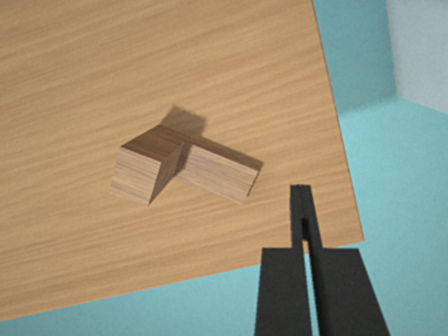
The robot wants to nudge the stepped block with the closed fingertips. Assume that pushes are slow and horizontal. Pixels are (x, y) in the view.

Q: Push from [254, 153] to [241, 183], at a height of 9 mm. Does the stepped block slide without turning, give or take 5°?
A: No.

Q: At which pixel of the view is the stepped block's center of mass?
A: [178, 165]

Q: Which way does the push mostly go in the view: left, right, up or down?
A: down
